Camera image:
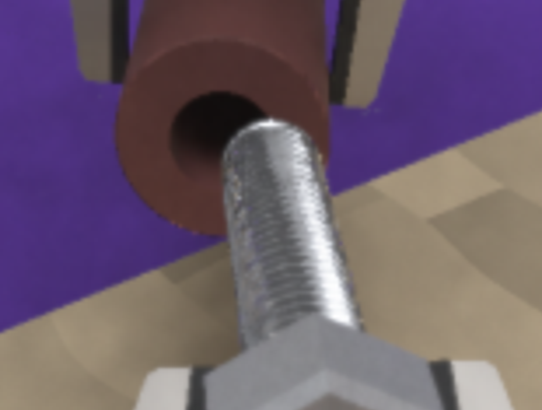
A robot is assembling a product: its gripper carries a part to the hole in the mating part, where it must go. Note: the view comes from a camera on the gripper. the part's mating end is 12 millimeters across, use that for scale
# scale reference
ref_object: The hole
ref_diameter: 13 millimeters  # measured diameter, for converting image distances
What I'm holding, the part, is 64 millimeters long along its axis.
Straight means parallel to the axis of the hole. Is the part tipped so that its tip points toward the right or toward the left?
Its tip points toward the left.

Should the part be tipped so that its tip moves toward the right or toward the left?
Its tip should move toward the right.

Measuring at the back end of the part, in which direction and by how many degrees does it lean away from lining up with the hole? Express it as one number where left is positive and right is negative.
-5°

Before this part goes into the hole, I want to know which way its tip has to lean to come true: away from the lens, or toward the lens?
Toward the lens

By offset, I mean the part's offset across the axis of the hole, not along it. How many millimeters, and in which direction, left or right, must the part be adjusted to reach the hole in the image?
5.9 mm, left

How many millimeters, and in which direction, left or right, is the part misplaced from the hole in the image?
5.9 mm, right
